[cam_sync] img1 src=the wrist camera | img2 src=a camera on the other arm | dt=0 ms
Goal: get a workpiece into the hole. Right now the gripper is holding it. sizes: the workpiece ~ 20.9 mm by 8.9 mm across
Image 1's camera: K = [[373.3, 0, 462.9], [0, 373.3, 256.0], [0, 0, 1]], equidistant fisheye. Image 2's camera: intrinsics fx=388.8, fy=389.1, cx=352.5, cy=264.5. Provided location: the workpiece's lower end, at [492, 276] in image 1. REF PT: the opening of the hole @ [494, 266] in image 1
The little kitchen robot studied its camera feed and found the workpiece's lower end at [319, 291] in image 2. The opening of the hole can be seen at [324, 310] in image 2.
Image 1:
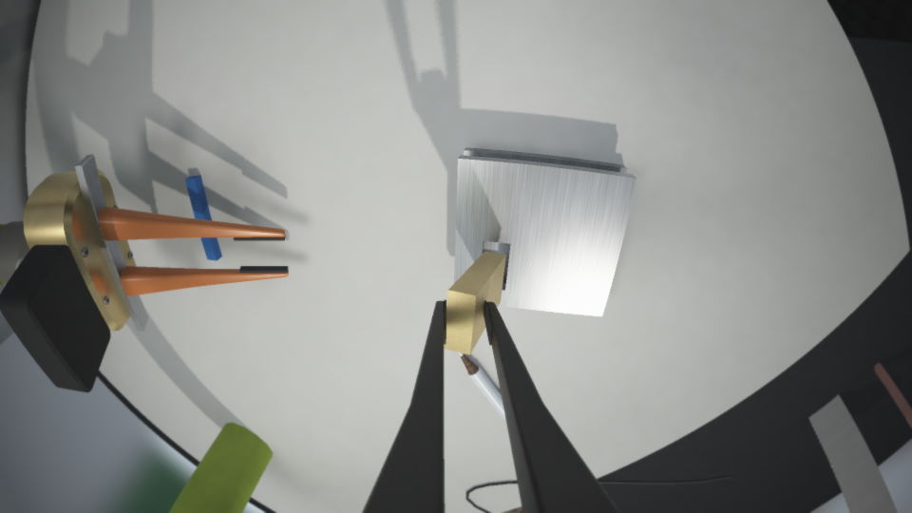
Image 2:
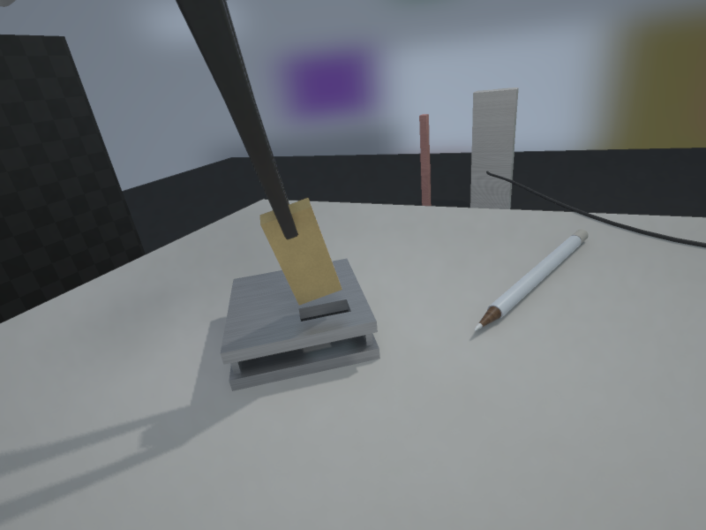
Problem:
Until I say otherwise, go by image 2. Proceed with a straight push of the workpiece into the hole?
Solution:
Not yet. Swing the workpiece's rear end 10.5° right and 10.3° away from the camera, pivoting on its tip. Then guide it straight in.
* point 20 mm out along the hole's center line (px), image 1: [490, 291]
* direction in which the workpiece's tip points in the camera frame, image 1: [0.31, -0.28, 0.91]
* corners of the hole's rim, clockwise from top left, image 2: [298, 308], [346, 299], [351, 311], [300, 321]
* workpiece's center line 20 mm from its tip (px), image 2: [305, 258]
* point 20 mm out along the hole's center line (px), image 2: [318, 272]
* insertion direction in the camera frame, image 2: [0.11, 0.90, 0.43]
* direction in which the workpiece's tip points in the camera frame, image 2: [0.26, 0.77, 0.59]
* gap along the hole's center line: 10.3 mm
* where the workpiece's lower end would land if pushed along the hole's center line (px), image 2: [322, 310]
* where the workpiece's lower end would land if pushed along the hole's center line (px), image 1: [494, 264]
